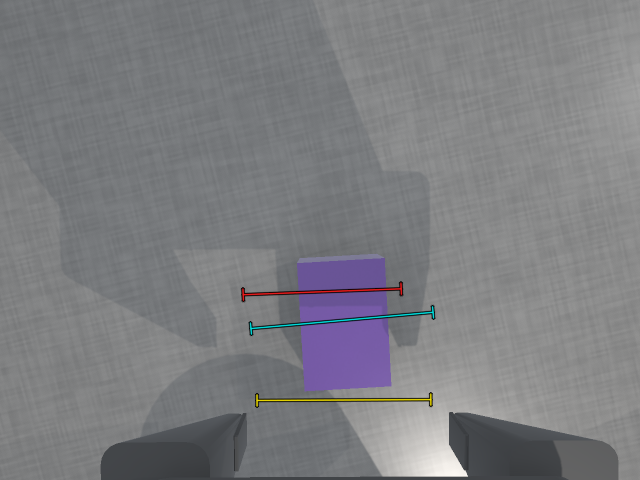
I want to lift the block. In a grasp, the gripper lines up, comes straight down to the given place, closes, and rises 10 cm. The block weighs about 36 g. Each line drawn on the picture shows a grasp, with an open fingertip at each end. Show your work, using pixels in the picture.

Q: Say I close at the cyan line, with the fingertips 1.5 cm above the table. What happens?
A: Open fingertips: (250, 328) and (433, 312)
Way in: clear.
The fingers overlap it by 0.8 cm from their tips.
Width at the pads: 3.3 cm
Once gripped, the pads press on it head-on.
Weight: about 36 g
Center of mass: (342, 318), 0.0 cm horizontally from the middle of where it's gripped
The pads can hold that.
Answer: It's held firmly, and lifts cleanly.
